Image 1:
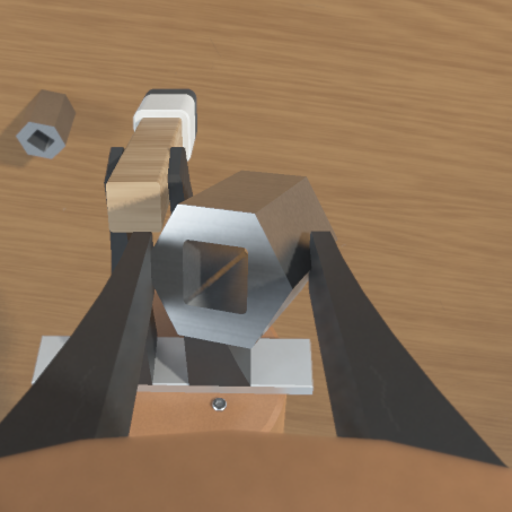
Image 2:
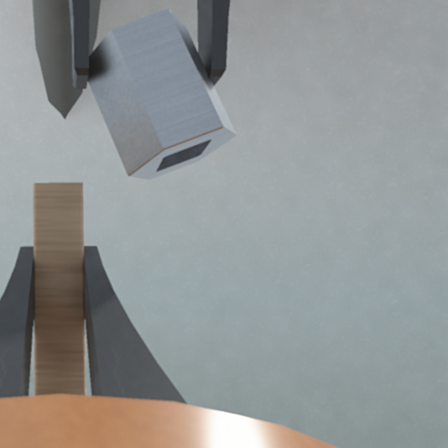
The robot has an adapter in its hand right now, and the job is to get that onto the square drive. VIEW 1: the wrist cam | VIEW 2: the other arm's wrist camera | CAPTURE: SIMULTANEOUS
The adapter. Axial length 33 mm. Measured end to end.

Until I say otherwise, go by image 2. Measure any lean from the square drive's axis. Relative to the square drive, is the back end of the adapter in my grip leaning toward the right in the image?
No
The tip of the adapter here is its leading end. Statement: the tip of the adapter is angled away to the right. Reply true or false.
true
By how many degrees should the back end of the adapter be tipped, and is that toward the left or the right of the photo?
21°, toward the right.
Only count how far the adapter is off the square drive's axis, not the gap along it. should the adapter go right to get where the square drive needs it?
no
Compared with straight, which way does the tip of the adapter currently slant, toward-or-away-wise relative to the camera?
Toward the camera
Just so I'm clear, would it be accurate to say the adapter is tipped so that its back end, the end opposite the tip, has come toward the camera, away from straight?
No
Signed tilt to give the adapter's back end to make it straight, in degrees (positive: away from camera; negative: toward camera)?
-4°
